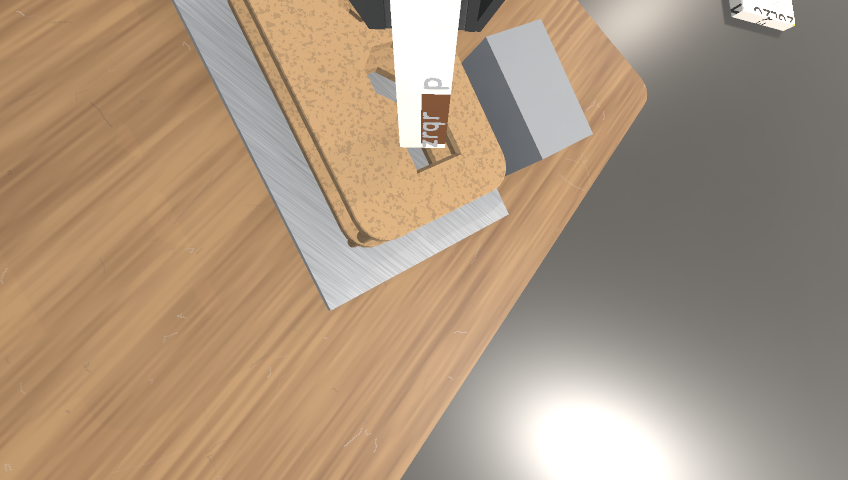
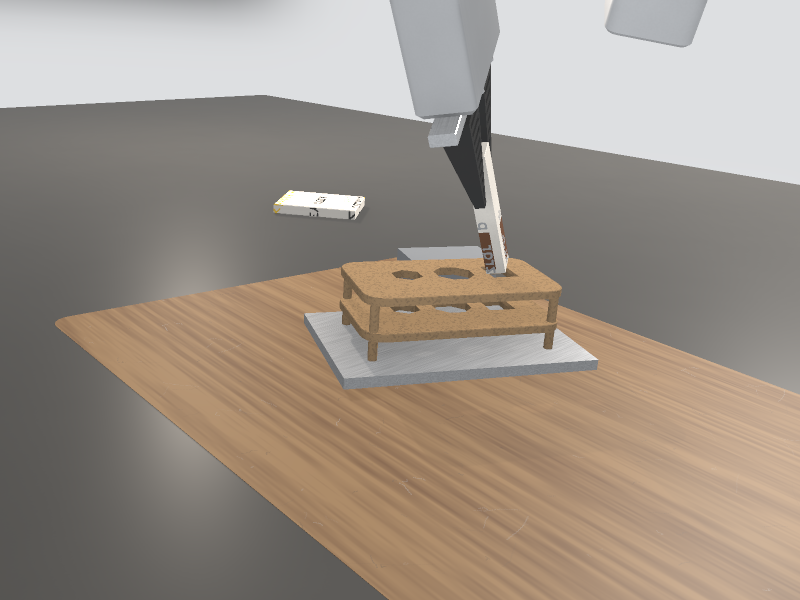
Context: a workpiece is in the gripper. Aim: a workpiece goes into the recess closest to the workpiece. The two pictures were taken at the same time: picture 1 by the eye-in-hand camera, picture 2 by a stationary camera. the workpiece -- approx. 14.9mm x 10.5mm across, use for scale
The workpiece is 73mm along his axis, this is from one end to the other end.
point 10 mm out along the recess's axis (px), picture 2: (500, 254)
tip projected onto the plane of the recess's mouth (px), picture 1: (417, 139)
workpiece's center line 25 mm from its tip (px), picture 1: (423, 84)
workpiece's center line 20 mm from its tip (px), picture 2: (492, 236)
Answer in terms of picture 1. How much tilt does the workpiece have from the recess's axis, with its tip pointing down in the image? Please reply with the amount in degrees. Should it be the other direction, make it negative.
12
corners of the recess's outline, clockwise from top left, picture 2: (482, 267), (503, 266), (516, 275), (494, 276)
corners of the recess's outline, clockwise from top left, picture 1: (402, 135), (442, 119), (457, 152), (418, 169)
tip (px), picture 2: (497, 265)
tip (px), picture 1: (422, 134)
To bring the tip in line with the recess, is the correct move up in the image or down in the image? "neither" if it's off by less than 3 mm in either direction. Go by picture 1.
neither
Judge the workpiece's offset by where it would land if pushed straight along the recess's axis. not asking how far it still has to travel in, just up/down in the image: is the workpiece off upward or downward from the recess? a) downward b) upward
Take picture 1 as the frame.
b
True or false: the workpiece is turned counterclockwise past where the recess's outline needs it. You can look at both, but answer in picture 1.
False
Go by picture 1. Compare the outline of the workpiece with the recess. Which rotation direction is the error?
Clockwise
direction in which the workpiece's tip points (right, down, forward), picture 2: [0.21, 0.77, 0.60]
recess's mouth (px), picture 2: (499, 271)
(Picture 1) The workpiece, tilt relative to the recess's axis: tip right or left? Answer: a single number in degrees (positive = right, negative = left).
21
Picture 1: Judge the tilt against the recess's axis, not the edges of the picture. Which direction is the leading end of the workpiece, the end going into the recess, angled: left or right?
right
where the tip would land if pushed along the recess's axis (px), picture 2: (496, 273)
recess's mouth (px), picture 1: (430, 143)
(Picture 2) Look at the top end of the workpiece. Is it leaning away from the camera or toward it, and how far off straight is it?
Toward the camera, 21 degrees
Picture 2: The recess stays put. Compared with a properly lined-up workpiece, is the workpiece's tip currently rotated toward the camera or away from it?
The tip is rotated 21° away from the camera.
